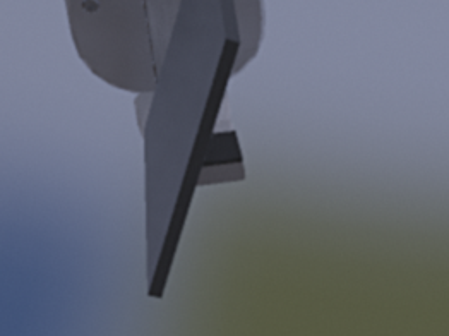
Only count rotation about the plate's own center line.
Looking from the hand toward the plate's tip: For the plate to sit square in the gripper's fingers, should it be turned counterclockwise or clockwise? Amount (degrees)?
Clockwise, 22 deg
